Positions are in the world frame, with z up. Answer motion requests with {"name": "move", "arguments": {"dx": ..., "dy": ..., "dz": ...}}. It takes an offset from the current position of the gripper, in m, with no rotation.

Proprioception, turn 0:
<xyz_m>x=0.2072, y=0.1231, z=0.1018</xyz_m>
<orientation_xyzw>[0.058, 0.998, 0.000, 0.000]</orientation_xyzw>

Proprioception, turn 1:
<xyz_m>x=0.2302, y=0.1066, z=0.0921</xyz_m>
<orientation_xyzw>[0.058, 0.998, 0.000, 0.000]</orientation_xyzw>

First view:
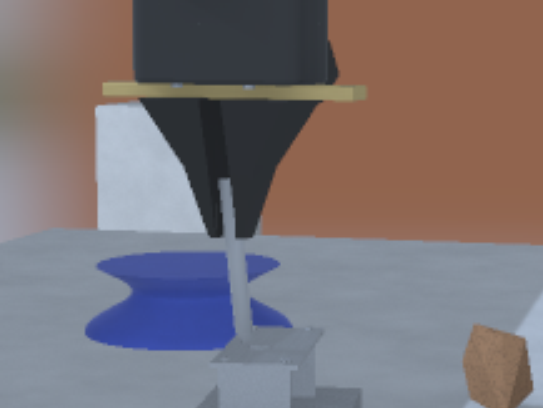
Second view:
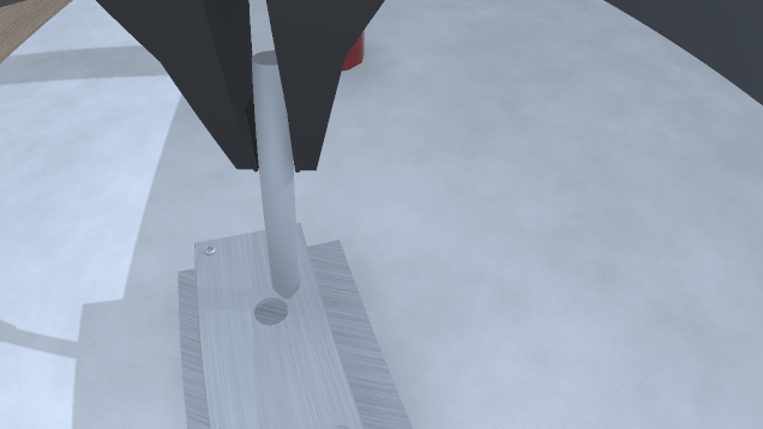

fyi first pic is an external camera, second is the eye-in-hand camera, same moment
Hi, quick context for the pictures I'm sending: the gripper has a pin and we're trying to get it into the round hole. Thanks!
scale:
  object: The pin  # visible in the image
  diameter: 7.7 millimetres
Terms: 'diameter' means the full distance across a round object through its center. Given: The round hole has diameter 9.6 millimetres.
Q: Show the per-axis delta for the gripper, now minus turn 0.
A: x=0.0230, y=-0.0165, z=-0.0097

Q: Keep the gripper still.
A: {"name": "move", "arguments": {"dx": 0.0000, "dy": 0.0000, "dz": 0.0000}}
